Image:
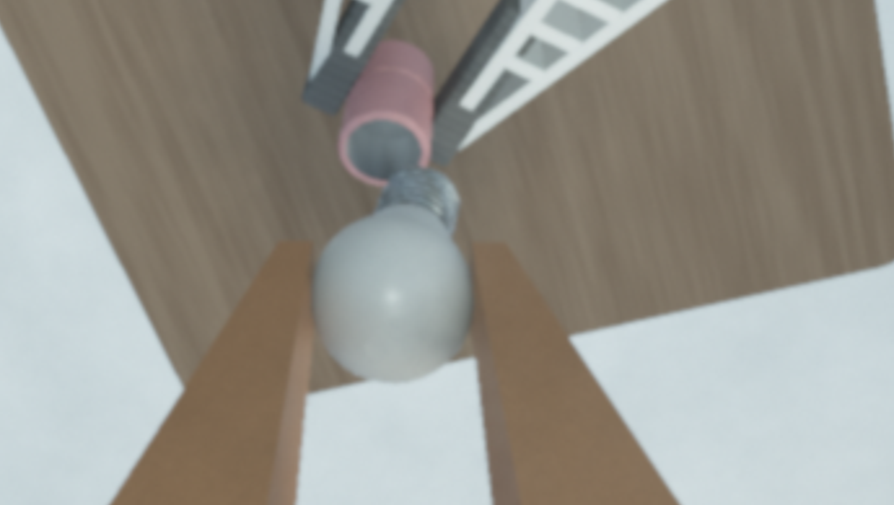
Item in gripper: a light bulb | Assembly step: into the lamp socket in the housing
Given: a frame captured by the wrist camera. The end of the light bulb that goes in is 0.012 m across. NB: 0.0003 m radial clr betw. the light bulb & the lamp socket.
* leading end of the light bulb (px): (421, 198)
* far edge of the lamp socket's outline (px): (381, 181)
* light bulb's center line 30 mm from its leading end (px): (385, 318)
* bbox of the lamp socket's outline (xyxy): [345, 119, 422, 181]
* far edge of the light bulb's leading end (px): (417, 229)
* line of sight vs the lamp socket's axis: 37°
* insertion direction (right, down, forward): [0.13, -0.49, 0.86]
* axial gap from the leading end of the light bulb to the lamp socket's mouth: 10.5 mm
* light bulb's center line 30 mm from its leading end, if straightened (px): (410, 347)
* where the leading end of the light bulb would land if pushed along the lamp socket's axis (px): (423, 157)
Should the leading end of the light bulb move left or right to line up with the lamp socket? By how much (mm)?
left, 6.6 mm
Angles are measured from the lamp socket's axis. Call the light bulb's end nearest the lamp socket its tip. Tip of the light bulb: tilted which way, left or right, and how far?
7° to the right
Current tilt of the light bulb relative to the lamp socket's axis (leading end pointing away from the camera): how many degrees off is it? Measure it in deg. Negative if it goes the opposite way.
8
